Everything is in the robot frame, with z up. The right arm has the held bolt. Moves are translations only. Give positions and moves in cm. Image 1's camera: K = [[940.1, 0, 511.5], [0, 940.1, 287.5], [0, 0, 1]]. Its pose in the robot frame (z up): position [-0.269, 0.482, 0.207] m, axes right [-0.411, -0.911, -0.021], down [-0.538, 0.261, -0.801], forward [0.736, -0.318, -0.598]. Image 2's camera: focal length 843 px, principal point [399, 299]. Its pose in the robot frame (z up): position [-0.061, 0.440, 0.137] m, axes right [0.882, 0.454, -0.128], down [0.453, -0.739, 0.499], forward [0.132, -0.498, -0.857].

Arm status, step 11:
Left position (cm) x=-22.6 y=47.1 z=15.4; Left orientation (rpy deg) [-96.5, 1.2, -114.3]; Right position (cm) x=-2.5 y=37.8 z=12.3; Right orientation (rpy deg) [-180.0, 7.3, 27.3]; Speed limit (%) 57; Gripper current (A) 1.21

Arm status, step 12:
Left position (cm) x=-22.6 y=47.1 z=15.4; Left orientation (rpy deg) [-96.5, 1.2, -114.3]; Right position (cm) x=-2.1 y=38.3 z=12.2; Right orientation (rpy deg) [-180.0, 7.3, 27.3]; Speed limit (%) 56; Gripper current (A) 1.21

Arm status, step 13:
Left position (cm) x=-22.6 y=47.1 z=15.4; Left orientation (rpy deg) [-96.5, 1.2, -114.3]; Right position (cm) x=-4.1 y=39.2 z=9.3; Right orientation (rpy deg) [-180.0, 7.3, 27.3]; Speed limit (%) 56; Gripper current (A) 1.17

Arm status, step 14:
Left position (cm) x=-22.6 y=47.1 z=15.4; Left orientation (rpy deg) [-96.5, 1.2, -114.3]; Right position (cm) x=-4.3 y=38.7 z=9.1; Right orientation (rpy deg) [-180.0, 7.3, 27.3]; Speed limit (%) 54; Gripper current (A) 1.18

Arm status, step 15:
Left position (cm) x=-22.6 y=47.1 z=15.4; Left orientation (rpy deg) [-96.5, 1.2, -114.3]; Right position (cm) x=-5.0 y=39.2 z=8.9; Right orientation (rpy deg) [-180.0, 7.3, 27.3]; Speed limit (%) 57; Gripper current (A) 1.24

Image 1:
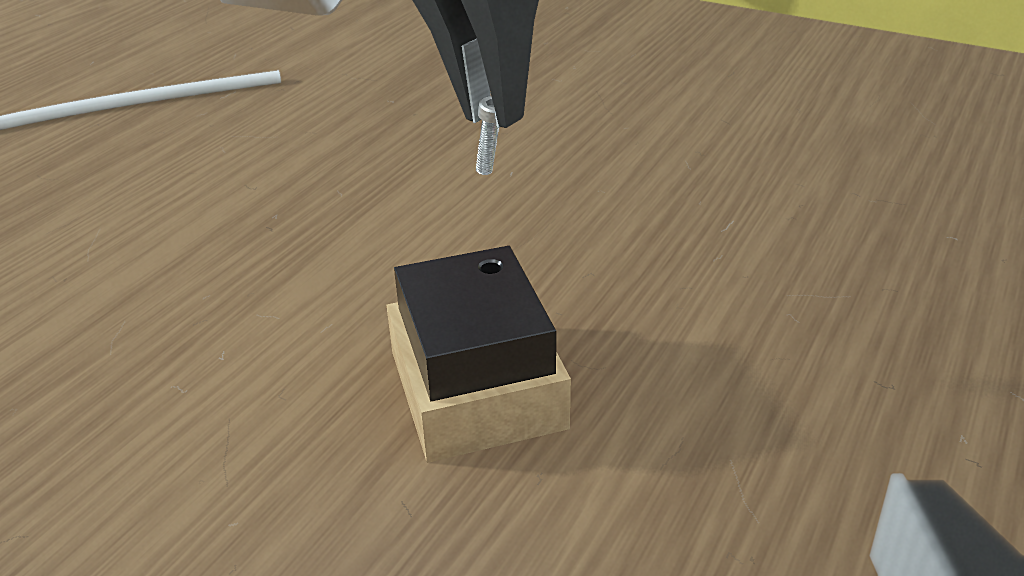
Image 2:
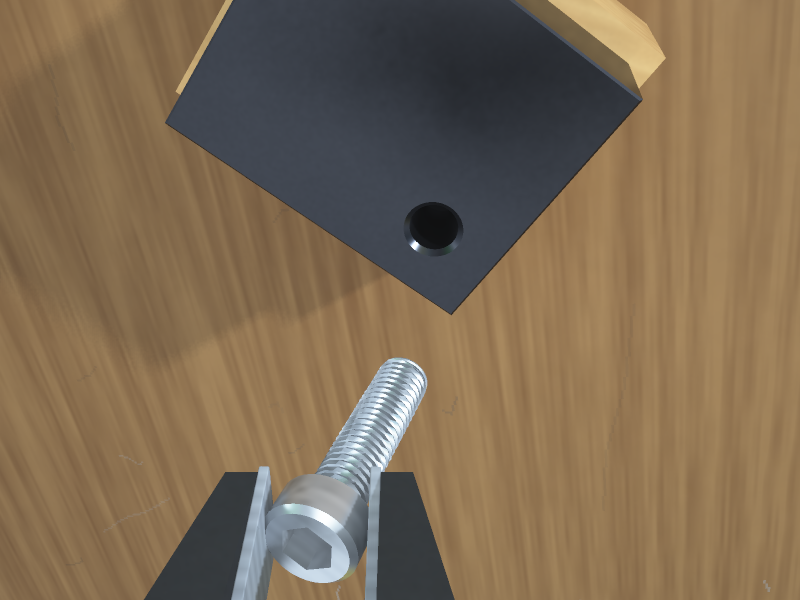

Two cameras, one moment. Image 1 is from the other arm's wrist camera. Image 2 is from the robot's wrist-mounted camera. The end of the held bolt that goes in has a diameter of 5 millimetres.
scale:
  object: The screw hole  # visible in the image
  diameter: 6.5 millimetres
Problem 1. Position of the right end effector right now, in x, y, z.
x=-5.0 y=39.2 z=8.9

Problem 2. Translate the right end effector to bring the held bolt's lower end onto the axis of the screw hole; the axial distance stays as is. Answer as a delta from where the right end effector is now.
x=0.0 y=-0.1 z=0.0

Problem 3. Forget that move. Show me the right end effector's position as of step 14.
x=-4.3 y=38.7 z=9.1
